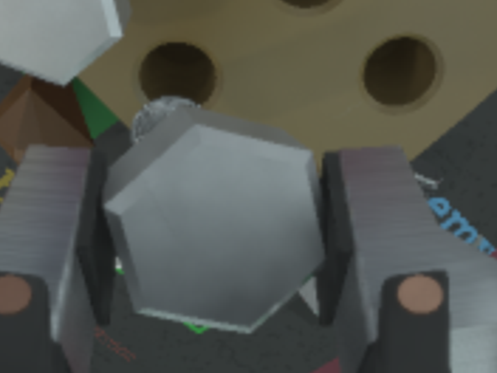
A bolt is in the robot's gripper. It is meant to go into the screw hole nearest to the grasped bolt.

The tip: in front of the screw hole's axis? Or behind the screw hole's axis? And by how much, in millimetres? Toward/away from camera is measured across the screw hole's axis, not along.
behind, 5.1 mm
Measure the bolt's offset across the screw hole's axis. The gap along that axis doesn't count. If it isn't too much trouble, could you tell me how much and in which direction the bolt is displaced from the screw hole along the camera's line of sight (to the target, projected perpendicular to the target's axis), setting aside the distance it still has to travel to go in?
5.1 mm away from the camera
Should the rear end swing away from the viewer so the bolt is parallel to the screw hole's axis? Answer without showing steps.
yes
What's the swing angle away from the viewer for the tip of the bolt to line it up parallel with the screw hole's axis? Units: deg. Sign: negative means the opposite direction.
-16.2
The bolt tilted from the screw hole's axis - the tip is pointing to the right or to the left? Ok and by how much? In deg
left, 7.8°
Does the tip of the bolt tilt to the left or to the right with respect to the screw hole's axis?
left
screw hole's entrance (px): (177, 80)
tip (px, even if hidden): (171, 134)
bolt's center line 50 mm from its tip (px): (216, 221)
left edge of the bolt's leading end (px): (133, 130)
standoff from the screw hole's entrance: 14.8 mm
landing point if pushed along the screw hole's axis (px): (175, 102)
